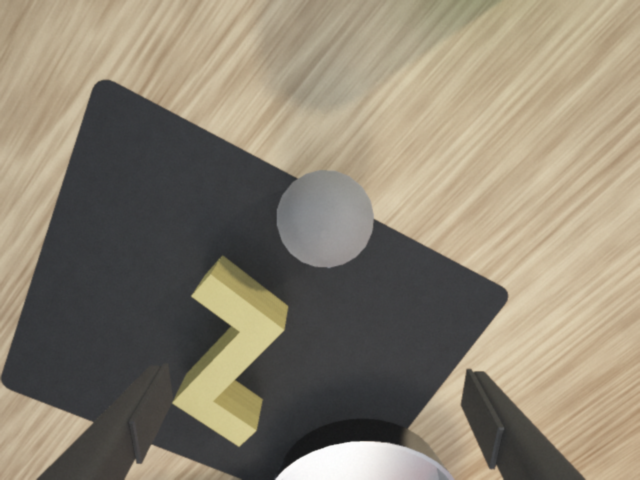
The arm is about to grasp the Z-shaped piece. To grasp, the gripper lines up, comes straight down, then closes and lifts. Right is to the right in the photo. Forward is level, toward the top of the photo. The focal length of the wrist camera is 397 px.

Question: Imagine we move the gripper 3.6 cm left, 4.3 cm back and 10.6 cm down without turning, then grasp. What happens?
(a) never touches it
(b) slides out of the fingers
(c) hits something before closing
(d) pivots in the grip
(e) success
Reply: a

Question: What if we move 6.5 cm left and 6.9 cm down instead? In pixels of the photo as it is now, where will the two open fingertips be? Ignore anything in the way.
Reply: [92, 290] and [290, 293]

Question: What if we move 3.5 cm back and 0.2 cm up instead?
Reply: [180, 461] and [453, 466]
